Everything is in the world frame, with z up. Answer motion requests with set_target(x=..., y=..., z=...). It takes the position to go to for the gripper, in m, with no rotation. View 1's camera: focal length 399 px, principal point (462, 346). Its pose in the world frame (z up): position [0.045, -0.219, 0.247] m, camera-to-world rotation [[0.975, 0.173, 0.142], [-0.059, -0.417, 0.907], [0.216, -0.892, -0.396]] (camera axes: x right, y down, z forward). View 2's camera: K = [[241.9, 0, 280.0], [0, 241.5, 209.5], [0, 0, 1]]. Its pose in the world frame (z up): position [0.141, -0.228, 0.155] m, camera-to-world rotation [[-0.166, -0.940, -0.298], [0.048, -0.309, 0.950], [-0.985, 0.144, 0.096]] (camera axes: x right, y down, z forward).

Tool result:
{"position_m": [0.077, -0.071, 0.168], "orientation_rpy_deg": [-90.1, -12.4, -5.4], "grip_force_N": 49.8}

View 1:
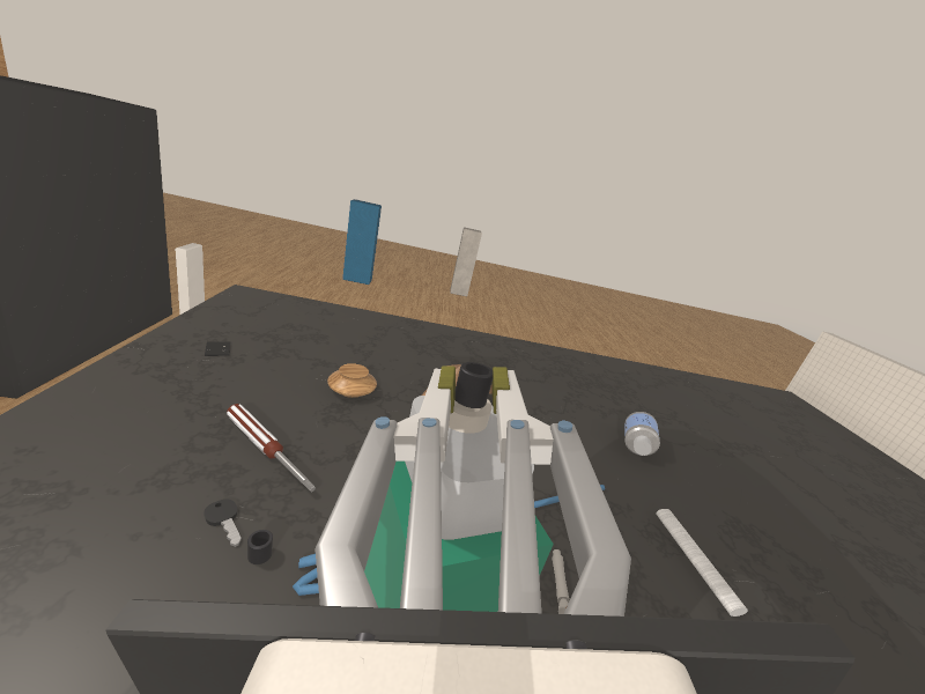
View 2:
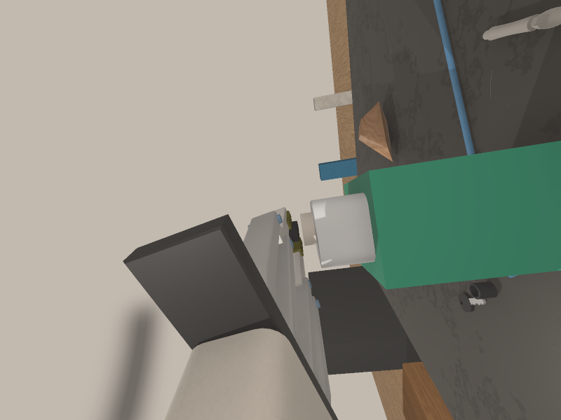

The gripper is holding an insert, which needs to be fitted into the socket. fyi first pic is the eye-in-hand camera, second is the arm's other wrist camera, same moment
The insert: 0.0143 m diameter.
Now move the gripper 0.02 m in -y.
set_target(x=0.077, y=-0.091, z=0.168)
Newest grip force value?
49.8 N
